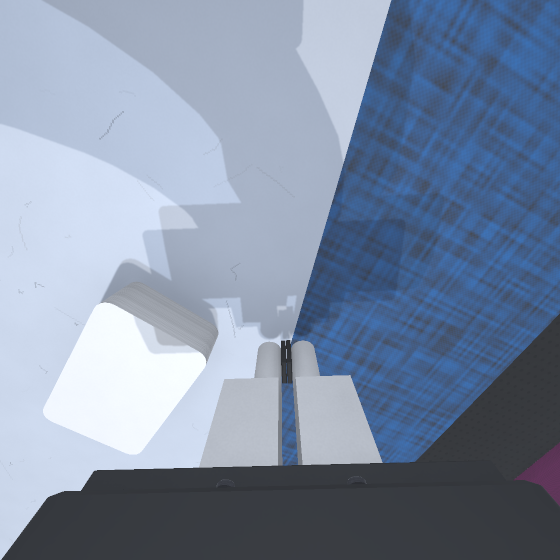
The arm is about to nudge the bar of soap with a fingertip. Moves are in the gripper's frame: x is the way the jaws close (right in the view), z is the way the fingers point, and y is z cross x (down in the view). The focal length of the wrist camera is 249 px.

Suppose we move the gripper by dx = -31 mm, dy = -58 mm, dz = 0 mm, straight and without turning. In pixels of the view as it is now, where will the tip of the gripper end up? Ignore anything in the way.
(215, 248)

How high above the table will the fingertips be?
12 mm

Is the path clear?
Yes

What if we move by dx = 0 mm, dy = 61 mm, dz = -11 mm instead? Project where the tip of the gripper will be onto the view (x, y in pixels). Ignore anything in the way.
(289, 446)

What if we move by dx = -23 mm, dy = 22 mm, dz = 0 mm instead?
(246, 382)
